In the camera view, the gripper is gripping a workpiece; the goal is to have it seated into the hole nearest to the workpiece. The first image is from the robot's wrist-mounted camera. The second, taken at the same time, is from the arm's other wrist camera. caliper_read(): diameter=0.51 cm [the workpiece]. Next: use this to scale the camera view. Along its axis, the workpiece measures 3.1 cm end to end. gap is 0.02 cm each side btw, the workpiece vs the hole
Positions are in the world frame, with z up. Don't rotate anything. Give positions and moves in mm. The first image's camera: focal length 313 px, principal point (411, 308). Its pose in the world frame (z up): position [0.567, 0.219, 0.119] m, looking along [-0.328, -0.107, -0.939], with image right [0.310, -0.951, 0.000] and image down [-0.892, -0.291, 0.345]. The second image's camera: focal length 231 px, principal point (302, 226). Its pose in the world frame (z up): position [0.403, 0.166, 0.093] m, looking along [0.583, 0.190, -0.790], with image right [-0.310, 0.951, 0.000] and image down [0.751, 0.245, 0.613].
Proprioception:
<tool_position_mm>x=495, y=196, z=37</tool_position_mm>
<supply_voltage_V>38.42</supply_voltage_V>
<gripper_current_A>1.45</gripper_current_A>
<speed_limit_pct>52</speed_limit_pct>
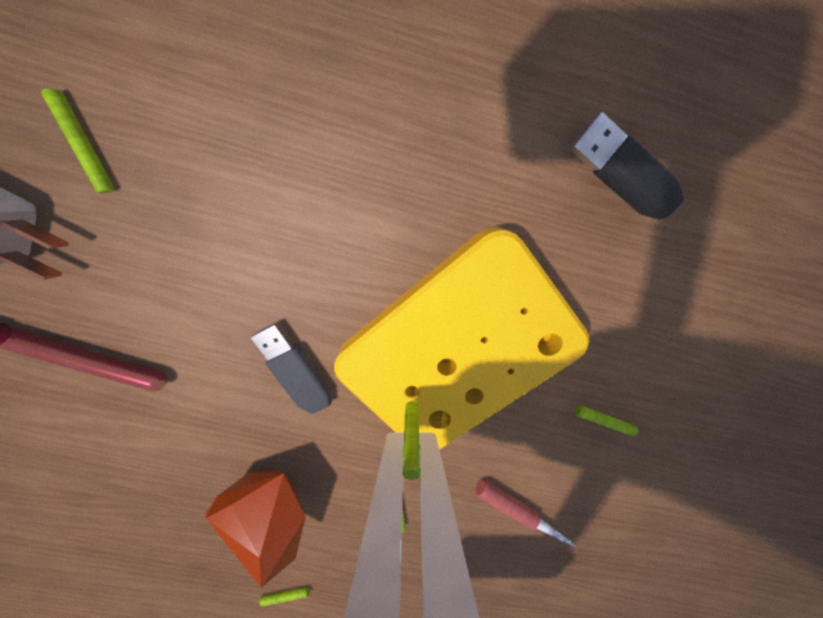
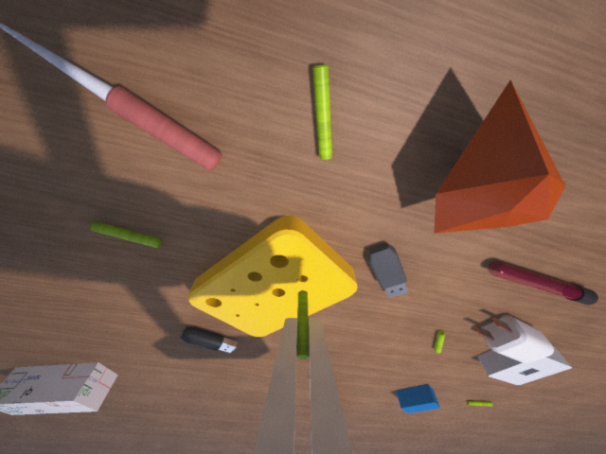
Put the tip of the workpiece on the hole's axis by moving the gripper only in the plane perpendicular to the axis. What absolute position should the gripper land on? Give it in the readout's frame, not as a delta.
x=495, y=196, z=37

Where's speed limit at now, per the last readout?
52%
